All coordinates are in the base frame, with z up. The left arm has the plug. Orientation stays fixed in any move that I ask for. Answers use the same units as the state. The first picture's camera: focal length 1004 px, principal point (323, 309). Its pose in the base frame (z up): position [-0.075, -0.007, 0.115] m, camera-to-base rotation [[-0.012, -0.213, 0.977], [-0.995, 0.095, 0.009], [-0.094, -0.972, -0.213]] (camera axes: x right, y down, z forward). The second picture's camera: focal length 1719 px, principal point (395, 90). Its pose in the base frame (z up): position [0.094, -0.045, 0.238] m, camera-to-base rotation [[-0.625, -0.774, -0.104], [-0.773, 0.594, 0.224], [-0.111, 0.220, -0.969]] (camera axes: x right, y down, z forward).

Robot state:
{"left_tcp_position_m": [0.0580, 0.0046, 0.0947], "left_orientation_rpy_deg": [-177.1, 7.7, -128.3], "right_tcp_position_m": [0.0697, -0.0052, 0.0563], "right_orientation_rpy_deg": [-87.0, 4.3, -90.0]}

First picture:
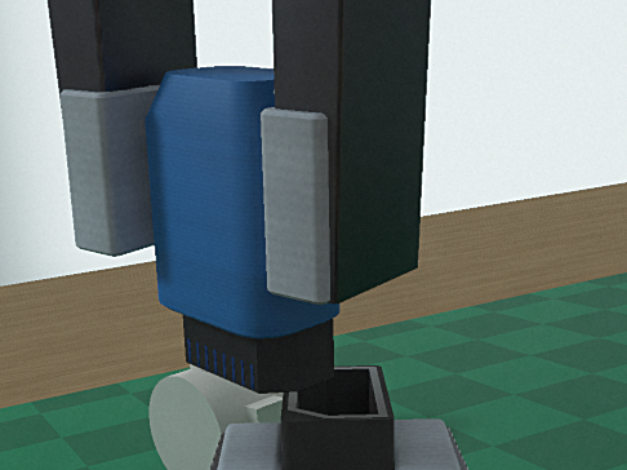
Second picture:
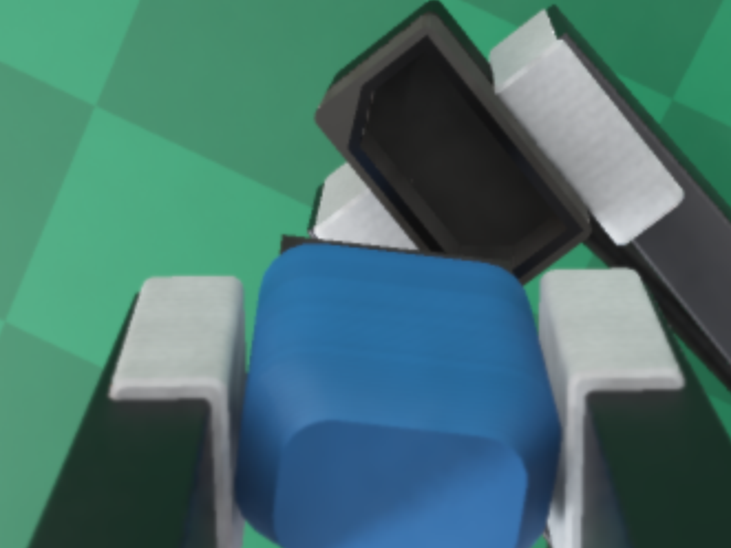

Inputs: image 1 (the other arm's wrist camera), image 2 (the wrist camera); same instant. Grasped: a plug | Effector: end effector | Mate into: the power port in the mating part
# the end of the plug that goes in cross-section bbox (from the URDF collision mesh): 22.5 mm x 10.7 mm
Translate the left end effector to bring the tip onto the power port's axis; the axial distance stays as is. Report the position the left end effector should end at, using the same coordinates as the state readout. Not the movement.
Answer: [0.0630, -0.0073, 0.0938]
